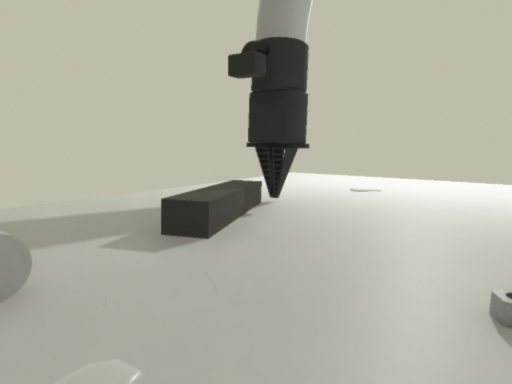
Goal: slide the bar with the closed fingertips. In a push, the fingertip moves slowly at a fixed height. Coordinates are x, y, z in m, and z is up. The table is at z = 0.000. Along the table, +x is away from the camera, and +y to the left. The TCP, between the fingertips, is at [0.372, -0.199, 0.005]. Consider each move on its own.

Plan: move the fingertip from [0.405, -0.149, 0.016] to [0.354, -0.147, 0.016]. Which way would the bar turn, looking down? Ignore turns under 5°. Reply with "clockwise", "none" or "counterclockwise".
none

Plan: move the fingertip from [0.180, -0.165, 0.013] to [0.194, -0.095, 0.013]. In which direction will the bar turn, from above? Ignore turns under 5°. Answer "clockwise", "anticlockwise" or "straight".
clockwise

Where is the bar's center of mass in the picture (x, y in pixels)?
[224, 201]

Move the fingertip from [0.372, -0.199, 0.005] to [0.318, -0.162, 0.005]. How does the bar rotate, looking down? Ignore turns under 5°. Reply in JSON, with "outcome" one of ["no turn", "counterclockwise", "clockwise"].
{"outcome": "counterclockwise"}

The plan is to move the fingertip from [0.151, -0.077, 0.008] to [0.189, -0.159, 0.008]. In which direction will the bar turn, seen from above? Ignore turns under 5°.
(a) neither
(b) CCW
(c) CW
b

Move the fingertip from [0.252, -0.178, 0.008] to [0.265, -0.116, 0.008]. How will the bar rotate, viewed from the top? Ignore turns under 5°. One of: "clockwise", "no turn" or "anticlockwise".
clockwise
